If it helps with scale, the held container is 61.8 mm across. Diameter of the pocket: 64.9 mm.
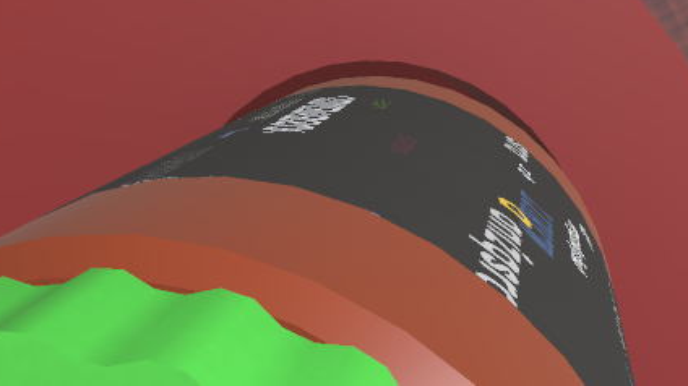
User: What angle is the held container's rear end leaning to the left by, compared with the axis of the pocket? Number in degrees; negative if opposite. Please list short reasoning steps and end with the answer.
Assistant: Leading end at [383, 285]
30 mm back along its center line: [351, 350]
If it were straight, that would be at [418, 346]
The difference has a component of 66.5 px to the left
At about 8.39 px/mm, that's 66.5 / 8.39 = 7.9 mm
Its rear end leans asin(7.9 / 30) = 15° that way, so its leading end points to the right
Final answer: 15
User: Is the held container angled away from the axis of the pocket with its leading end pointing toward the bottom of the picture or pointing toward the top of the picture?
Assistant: Up
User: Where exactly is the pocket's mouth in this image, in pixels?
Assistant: [376, 269]
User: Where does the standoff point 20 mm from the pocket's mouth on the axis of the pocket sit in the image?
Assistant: [396, 303]
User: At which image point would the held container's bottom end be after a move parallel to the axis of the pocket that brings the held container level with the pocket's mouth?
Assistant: [375, 270]
